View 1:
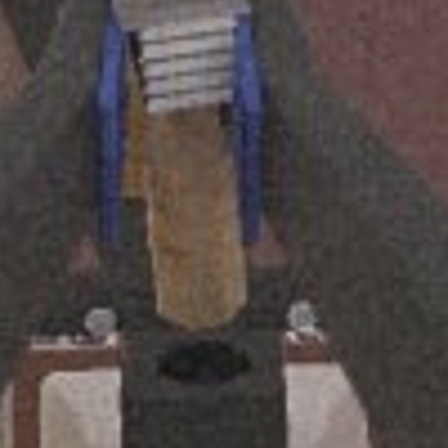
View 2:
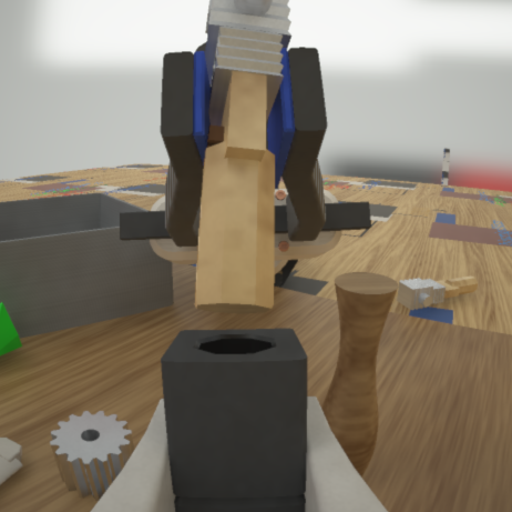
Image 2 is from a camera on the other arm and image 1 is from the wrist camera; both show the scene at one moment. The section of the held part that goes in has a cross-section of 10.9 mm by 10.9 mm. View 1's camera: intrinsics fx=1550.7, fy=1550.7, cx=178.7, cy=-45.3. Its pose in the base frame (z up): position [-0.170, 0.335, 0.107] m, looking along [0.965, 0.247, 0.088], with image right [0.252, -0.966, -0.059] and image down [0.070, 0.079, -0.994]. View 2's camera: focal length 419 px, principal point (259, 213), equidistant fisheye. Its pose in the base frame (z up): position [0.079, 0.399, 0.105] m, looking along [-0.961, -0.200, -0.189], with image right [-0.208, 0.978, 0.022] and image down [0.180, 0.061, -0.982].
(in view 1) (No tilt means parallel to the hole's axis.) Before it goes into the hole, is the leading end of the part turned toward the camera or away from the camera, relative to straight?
away

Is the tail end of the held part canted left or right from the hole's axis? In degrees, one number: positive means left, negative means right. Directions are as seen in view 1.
3

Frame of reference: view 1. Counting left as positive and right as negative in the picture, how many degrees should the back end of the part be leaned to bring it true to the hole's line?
-3°

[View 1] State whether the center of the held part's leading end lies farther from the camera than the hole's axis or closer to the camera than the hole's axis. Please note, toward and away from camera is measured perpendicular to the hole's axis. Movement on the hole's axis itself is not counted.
Farther

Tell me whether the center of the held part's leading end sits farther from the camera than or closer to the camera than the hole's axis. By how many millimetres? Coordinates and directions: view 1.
Farther, 4.6 mm
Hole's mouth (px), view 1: (202, 361)
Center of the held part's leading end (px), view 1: (201, 300)
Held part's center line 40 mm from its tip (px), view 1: (178, 27)
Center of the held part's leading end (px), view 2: (233, 308)
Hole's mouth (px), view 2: (235, 343)
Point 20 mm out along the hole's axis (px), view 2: (232, 215)
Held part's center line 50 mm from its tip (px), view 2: (244, 42)
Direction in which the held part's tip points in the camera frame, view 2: [-0.02, 0.93, -0.35]
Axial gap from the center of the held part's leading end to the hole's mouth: 6.3 mm
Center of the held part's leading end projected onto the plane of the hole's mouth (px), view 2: (234, 350)
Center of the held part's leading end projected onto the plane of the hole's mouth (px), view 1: (202, 346)

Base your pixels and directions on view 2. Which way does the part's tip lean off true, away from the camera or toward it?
Toward

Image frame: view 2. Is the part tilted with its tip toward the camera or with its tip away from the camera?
It's tilted 17° with its tip toward the camera.
